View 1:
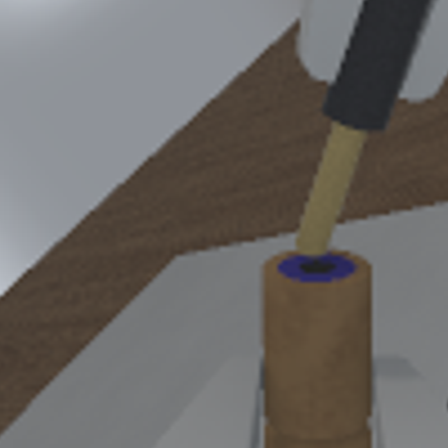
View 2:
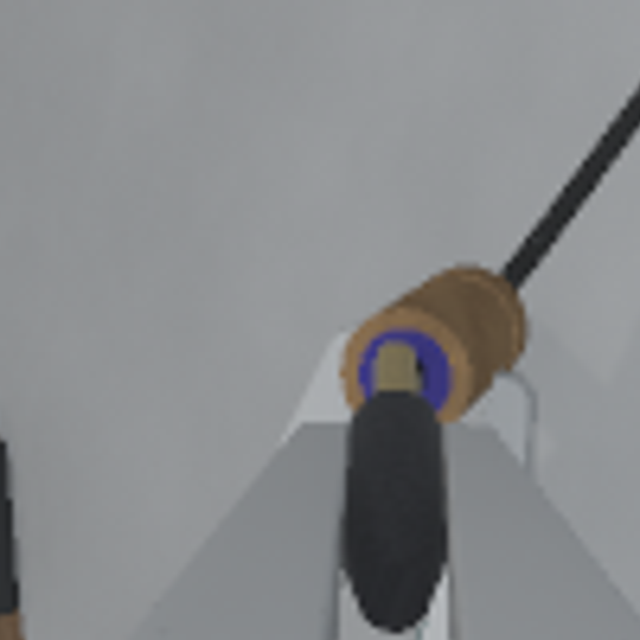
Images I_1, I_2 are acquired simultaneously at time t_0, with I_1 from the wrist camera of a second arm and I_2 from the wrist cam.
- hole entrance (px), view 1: (317, 267)
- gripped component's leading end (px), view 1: (308, 252)
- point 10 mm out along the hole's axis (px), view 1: (316, 187)
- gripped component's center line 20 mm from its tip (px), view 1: (359, 102)
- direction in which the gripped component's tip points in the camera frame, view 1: [-0.30, 0.91, 0.28]
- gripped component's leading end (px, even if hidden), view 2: (396, 358)
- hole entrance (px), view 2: (405, 376)
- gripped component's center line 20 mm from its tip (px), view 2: (395, 442)
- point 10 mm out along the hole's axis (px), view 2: (375, 399)
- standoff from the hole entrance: 1.3 mm
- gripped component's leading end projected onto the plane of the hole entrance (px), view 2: (400, 355)
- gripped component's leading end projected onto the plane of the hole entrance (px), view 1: (308, 262)
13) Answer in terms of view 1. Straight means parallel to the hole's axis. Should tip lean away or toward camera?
toward
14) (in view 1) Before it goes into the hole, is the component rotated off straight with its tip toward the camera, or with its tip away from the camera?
It's rotated with its tip away from the camera.
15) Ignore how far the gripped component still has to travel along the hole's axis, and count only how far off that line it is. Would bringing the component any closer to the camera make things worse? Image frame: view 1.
No
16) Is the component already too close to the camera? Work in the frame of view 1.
No
